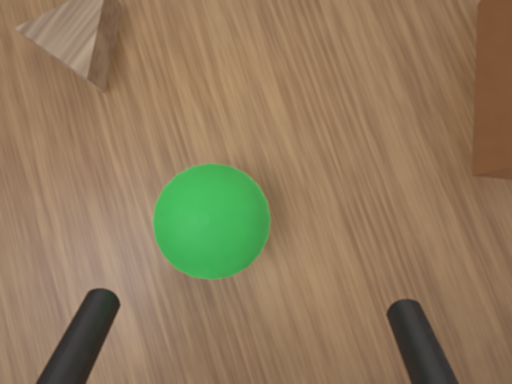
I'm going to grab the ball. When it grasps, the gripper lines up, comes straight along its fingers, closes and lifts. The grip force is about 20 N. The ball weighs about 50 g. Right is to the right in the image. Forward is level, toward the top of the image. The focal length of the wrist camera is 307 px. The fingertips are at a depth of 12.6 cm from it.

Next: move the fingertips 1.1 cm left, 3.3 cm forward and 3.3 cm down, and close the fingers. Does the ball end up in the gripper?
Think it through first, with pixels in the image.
Open fingertips: (129, 219) and (336, 226)
Their height above the table: 1.1 cm
Way in: clear.
The fingers overlap it by 3.8 cm from their tips.
Width at the pads: 5.1 cm
Once gripped, the pads press on it about 15° from head-on.
Weight: about 50 g
Center of mass: (213, 220)
The pads can hold that.
Answer: Yes

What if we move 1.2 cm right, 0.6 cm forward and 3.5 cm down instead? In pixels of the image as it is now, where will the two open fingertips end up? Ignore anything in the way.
(172, 270) and (380, 278)

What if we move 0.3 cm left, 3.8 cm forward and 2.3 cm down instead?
(138, 209) and (356, 217)
